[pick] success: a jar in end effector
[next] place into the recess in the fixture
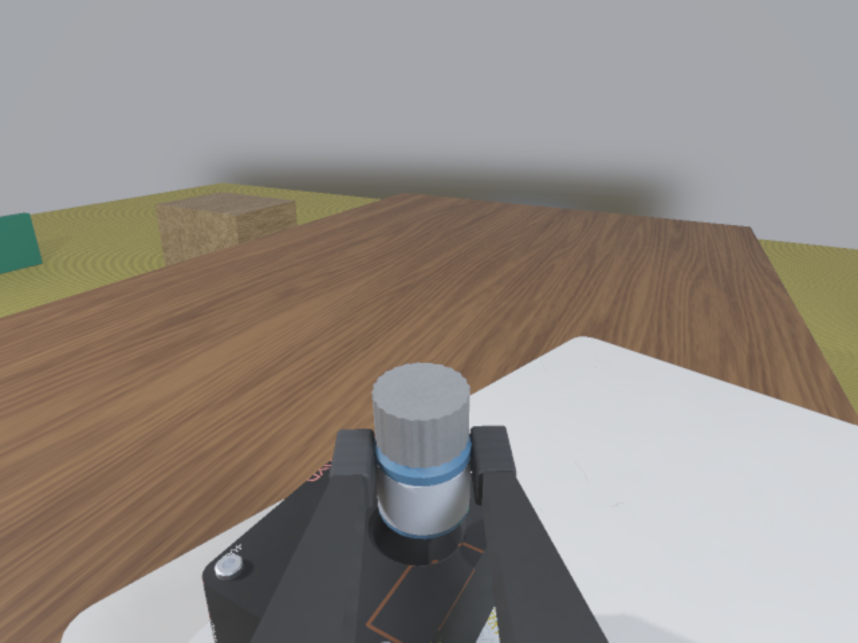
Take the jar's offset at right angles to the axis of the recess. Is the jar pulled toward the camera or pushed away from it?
pulled
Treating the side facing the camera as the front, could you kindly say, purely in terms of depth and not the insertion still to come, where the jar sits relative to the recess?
In front of it
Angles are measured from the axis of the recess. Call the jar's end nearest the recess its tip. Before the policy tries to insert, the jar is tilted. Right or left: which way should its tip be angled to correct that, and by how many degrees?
Left, 2.2 degrees
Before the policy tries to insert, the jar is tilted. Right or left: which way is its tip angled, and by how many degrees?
Right, 2.2 degrees
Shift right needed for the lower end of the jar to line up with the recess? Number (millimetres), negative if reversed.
-1.4
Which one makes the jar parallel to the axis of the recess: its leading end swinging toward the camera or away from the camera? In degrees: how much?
Toward, 5.9°
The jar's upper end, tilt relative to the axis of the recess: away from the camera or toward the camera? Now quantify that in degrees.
Toward, 5.9°
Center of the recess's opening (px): (417, 525)
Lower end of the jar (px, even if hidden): (423, 507)
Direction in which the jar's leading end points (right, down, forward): [0.02, 0.88, 0.47]
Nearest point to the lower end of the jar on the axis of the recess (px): (418, 490)
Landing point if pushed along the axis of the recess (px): (422, 542)
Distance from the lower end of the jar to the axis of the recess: 5.7 mm
